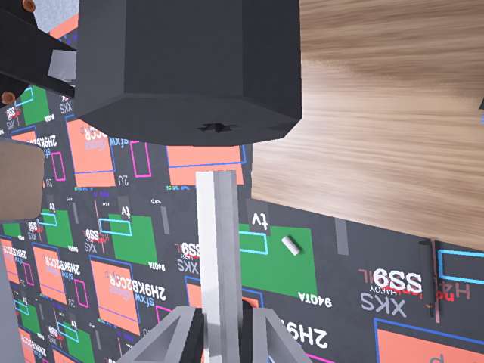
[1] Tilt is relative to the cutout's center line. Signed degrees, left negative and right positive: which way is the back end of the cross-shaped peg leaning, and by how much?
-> +2.6°
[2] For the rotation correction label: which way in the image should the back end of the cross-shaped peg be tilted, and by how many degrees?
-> Left, 2.6°
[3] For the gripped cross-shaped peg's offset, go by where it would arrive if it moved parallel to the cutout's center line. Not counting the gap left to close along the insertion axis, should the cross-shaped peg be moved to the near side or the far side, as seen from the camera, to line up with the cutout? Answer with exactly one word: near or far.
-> far
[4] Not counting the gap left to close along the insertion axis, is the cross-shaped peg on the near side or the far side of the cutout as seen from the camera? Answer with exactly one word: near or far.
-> near
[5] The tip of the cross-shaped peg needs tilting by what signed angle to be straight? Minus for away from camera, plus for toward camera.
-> -6.4°
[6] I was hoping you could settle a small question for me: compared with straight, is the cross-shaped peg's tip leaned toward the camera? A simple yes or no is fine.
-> Yes
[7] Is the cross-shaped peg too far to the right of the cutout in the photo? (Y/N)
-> N
